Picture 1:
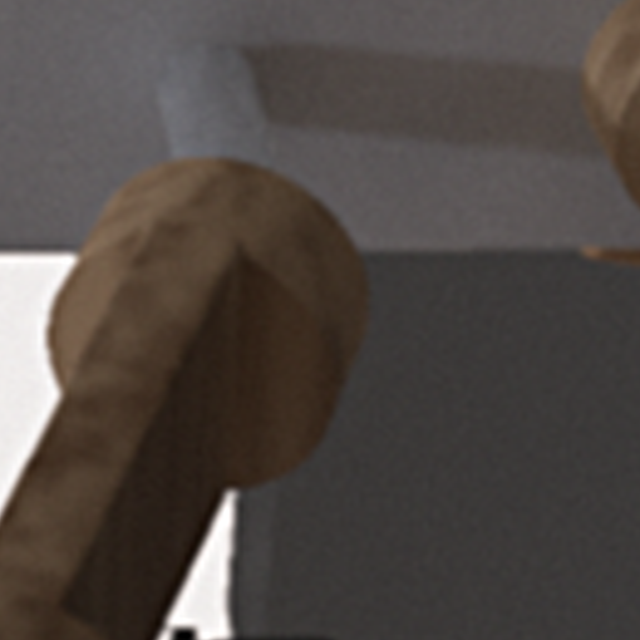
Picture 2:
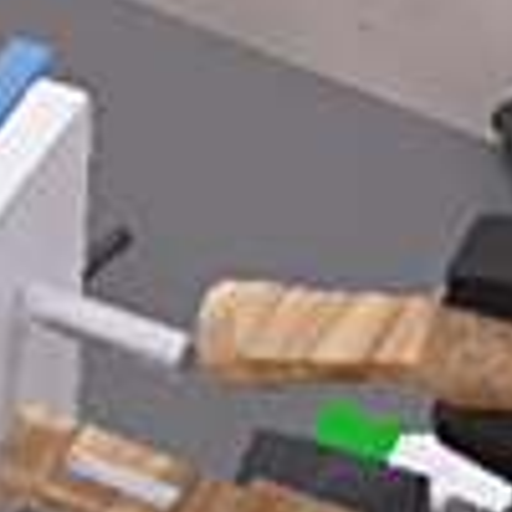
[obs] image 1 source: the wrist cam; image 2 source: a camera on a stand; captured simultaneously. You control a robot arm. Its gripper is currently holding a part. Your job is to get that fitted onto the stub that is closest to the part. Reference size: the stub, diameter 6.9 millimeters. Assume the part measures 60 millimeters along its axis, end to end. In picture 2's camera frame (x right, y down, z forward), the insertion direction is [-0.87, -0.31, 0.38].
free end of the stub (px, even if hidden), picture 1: (268, 317)
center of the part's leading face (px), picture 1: (229, 279)
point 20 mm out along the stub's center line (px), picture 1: (324, 525)
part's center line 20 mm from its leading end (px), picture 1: (131, 478)
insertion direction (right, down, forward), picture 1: [-0.03, -0.41, 0.91]
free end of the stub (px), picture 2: (191, 359)
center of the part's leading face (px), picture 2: (223, 333)
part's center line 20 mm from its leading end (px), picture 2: (332, 338)
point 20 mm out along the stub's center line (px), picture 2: (306, 400)
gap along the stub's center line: 3.3 mm
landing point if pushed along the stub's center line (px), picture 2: (205, 327)
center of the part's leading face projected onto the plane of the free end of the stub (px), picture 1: (222, 250)

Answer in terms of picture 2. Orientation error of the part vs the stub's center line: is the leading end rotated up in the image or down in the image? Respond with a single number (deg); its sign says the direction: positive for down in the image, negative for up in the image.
15

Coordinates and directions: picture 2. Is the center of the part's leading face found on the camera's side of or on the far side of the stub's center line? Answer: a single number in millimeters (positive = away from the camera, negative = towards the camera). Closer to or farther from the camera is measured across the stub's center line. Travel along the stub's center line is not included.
1.1

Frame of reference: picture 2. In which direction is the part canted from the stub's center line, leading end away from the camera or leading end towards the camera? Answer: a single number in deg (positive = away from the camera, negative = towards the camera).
17

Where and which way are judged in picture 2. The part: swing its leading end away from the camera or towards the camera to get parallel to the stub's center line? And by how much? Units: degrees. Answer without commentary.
towards, 17°

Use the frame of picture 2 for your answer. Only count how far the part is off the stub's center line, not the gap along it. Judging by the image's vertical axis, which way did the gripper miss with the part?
Up

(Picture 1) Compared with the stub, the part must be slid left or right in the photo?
Right

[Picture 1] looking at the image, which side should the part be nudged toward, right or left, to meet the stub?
right
